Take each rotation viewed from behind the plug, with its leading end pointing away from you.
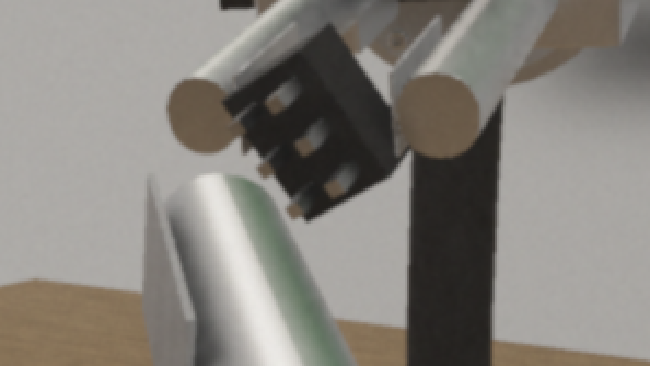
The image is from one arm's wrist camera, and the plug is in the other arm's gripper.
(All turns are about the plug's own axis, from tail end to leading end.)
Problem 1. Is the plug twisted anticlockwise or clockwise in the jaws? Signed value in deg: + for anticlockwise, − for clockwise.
-31
